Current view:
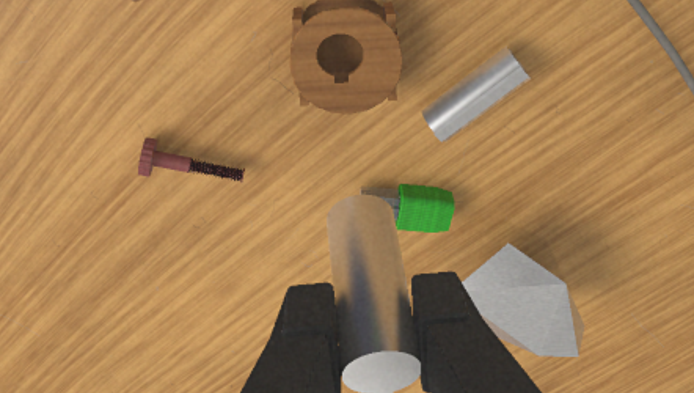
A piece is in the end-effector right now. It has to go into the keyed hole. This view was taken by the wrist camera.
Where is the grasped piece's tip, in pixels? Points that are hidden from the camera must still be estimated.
[360, 219]

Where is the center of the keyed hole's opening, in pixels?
[340, 55]

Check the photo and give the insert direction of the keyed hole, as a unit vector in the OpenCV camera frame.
[-0.04, -0.68, 0.73]

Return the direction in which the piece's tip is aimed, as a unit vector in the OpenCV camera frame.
[-0.09, -0.79, 0.61]

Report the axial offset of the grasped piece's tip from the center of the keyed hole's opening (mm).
90.7

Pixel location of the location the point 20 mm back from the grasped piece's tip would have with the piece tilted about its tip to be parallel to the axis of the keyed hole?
[365, 280]

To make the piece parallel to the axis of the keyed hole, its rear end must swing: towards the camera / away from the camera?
Towards

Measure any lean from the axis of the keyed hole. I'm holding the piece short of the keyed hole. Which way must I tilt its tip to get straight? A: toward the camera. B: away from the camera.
B

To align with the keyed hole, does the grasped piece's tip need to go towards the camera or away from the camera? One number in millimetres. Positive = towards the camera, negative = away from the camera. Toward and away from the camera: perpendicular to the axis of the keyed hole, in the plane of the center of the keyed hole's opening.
0.2

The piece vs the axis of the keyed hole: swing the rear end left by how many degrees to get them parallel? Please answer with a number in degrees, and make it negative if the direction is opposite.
2.6

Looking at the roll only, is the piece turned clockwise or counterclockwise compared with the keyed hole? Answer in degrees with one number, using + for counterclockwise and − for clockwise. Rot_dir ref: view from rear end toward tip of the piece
2.1
